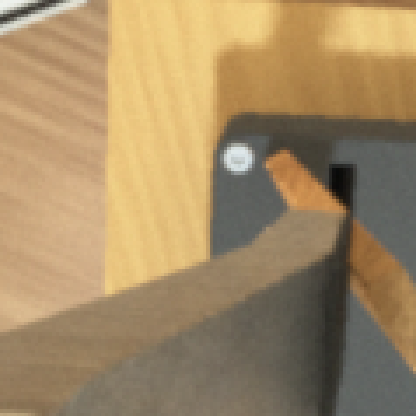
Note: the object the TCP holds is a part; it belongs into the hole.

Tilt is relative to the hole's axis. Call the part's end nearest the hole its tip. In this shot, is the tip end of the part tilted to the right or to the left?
It's tilted to the left.
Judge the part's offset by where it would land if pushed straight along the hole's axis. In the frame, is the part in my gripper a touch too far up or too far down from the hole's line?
up
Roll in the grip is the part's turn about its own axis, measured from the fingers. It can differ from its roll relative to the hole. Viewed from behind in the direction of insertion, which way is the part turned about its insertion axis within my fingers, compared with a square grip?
Anticlockwise
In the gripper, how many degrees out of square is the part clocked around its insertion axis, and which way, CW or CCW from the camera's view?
31.9° CCW
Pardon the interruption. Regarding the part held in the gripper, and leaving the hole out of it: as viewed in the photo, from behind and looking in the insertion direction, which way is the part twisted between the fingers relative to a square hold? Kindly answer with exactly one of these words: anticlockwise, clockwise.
anticlockwise
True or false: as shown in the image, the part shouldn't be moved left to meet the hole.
True
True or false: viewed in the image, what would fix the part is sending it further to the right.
True
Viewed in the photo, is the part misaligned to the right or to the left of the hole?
Left
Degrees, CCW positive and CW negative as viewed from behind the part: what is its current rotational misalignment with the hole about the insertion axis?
31.9°
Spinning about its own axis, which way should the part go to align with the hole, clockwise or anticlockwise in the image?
It should go clockwise.
